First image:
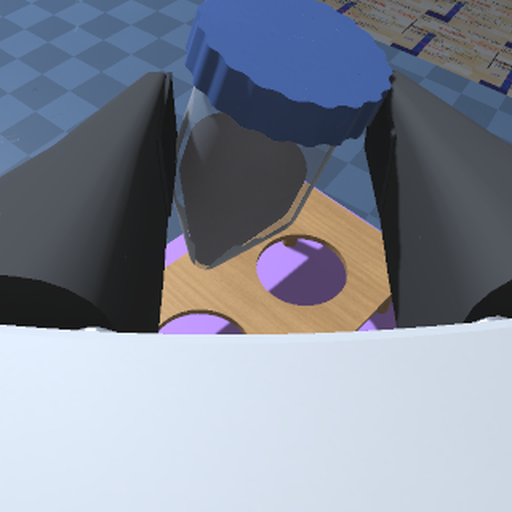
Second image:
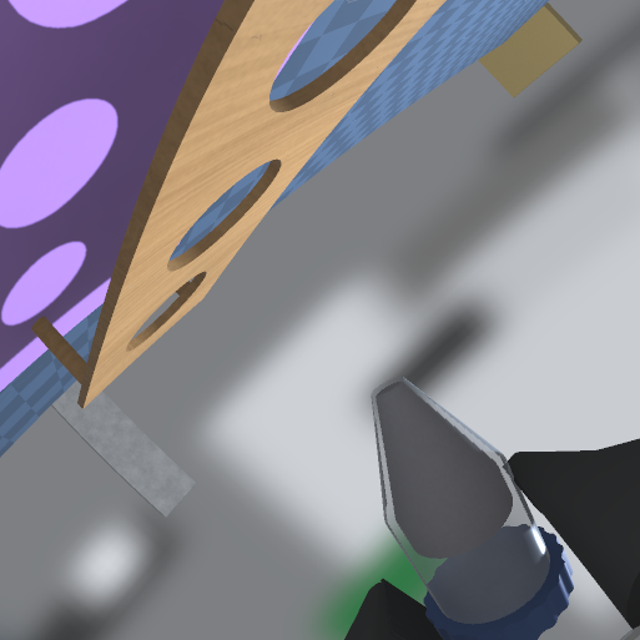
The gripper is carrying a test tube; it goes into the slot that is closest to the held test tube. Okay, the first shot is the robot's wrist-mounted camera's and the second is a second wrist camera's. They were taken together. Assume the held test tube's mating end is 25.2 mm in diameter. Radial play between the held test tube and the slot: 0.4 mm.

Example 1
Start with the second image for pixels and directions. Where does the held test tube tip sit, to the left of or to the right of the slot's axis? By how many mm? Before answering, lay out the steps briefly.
Tip at [387, 386], slot at [224, 216]
Gap along the axis ≈ 39.5 mm
Pushed straight in, it lands at [222, 217]
Its miss has a component of 2.7 px to the left
Scale that way ≈ 6.05 px/mm
Offset = 2.7 / 6.05 = 0.4 mm
=> left, 0.4 mm

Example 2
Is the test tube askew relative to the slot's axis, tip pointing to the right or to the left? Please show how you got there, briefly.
Tip at [387, 386]
50 mm back along its center line: [496, 584]
If it were straight, that would be at [542, 549]
The difference has a component of 57.2 px to the left
At about 4.82 px/mm, that's 57.2 / 4.82 = 11.9 mm
Its rear end leans asin(11.9 / 50) = 14° that way, so its tip points to the right
=> right

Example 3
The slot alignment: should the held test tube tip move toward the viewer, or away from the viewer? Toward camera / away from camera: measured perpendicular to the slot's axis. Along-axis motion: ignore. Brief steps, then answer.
The second image: tip at [387, 386], slot at [224, 216]
The first image: tip at [204, 257], slot at [200, 351]
Let g be the gap along the axis, d the offset away from the second image's camera, and s the offset to the right in the second image
s ≈ -0.4 mm
In the second image it looks 38.7 mm out along the axis: 0.98 g + 0.19 d = 38.7
In the first image it looks 19.4 mm out along the axis: 0.51 g + 0.86 d + 0.09 s = 19.4
Solving: g = 39.7 mm, d = -0.9 mm
=> away
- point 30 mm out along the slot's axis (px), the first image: [201, 281]
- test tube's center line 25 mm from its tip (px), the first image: [239, 174]
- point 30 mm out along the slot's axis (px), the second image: [350, 344]
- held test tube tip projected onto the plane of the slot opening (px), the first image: [202, 353]

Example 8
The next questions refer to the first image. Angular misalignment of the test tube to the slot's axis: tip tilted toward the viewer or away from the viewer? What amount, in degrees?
away, 1 degree
